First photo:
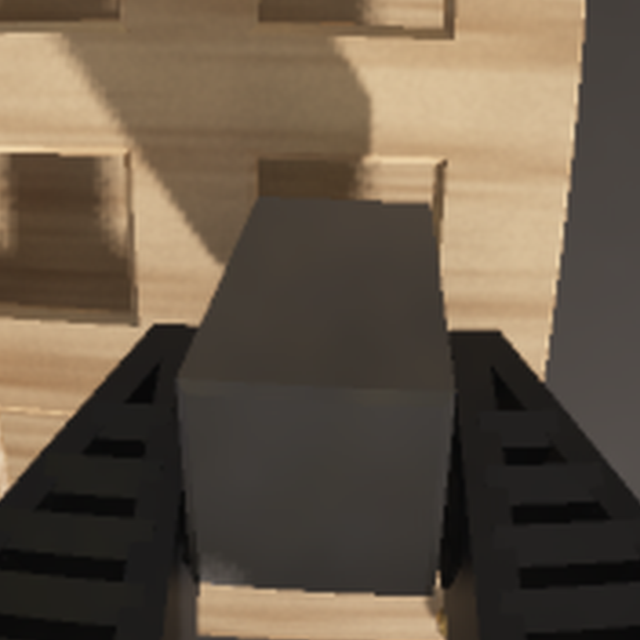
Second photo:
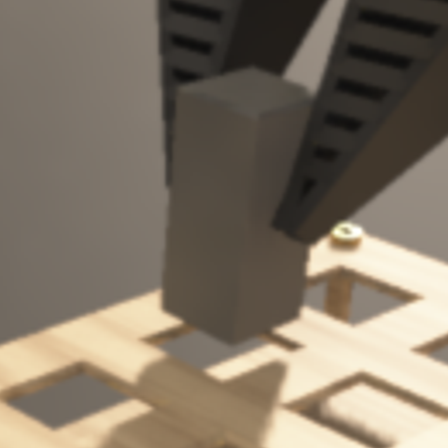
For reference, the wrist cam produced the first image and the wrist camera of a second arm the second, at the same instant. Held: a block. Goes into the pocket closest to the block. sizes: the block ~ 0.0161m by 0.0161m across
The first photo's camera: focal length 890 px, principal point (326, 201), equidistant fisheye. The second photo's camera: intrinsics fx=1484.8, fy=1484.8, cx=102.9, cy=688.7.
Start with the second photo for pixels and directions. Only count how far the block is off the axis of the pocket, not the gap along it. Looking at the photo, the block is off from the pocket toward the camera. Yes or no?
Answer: No

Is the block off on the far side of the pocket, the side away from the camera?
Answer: Yes

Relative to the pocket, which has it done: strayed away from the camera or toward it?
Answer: away

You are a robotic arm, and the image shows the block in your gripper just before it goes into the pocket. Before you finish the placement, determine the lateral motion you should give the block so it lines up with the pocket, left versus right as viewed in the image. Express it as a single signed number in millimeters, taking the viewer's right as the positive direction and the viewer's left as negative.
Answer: -1 mm

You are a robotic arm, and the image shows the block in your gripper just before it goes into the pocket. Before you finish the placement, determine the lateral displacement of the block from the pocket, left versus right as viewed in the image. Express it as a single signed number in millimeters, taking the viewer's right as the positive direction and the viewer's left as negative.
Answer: +1 mm

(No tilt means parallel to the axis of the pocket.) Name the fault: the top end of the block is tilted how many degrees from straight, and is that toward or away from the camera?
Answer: 2 degrees toward the camera

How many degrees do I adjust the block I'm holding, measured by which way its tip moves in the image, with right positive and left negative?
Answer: 2°

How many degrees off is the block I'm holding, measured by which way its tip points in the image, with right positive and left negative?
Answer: -2°

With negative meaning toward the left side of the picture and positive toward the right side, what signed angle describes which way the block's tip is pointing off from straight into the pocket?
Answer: -2°
